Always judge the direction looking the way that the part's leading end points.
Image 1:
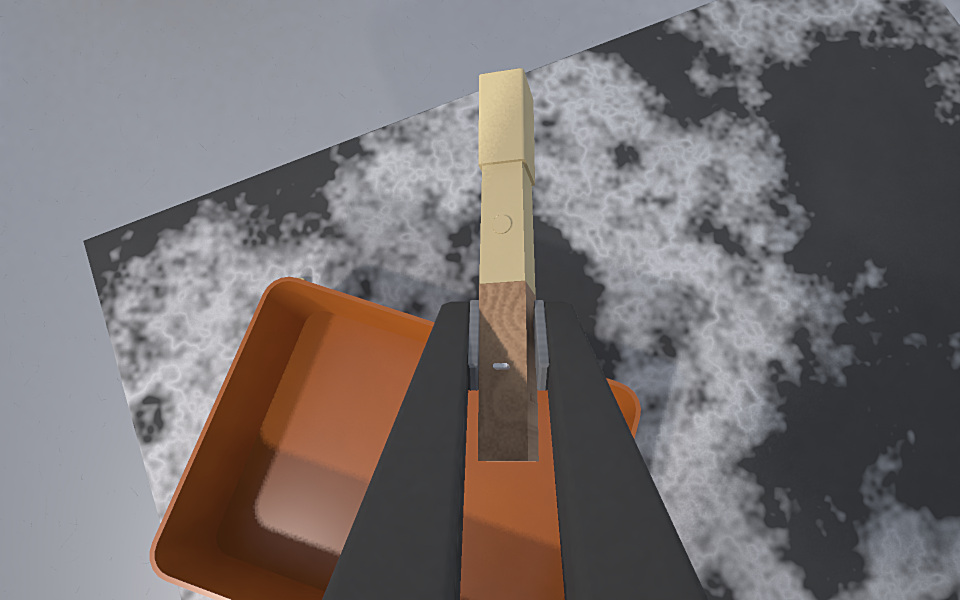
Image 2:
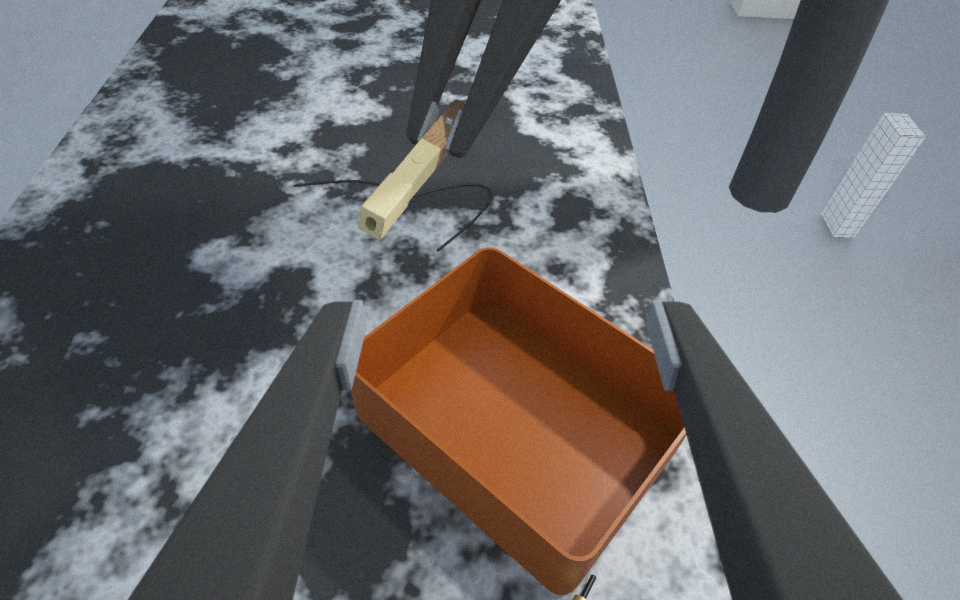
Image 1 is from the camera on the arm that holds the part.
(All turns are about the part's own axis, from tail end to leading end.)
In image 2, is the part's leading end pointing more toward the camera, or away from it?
Toward

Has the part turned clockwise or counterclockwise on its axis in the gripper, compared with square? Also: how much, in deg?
14° counterclockwise
